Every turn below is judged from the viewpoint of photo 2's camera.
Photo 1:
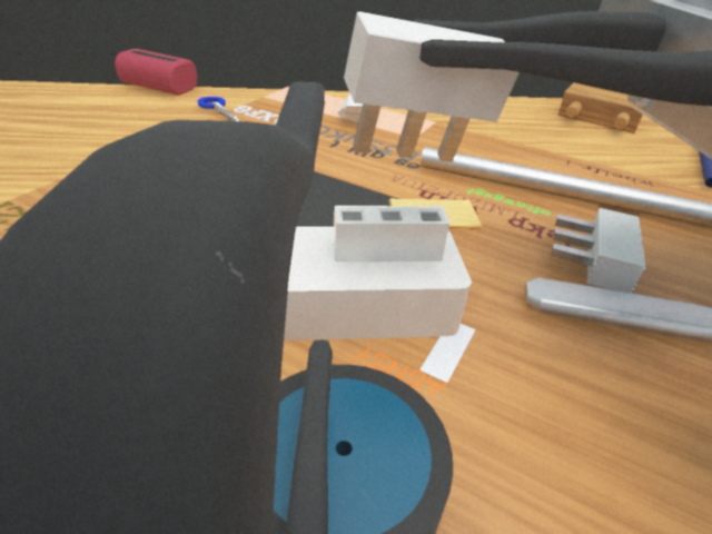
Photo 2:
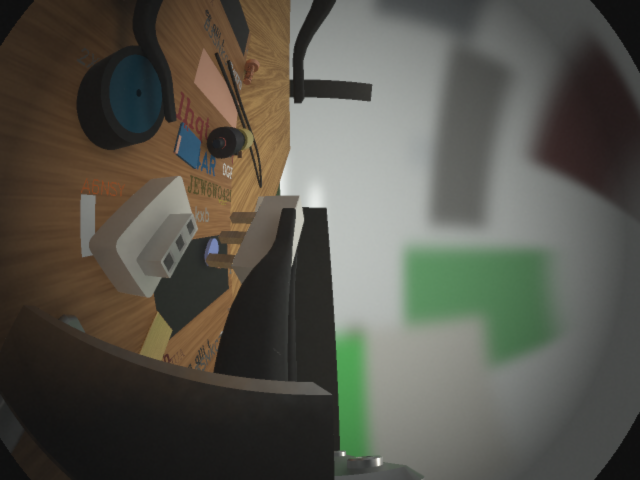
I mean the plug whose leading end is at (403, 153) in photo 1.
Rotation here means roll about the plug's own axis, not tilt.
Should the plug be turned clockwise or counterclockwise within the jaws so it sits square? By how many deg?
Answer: Clockwise, 7°
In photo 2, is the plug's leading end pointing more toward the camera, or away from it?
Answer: Away
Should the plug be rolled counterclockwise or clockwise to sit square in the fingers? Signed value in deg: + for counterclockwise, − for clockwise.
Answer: -7
